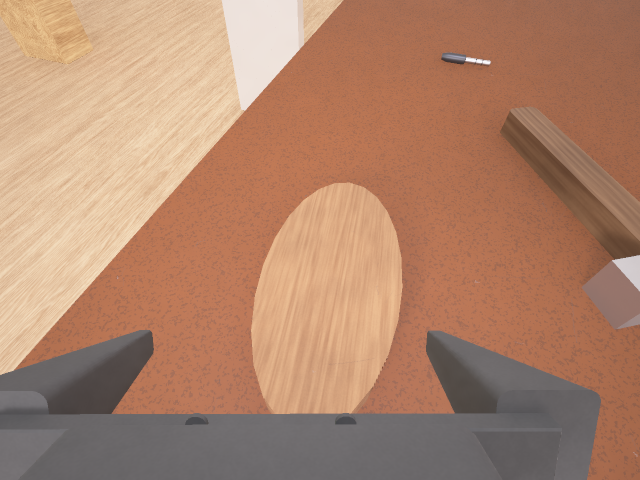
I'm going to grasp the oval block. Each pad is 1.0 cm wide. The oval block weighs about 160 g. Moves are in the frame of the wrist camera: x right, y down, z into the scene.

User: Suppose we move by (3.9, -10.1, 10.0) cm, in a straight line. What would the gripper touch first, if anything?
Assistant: Nothing

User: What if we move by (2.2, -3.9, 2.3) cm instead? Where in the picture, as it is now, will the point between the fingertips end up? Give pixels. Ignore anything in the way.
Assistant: (341, 243)

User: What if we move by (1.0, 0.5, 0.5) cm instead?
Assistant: (314, 349)

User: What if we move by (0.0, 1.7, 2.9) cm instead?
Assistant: (295, 359)

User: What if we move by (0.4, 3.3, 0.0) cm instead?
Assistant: (300, 424)
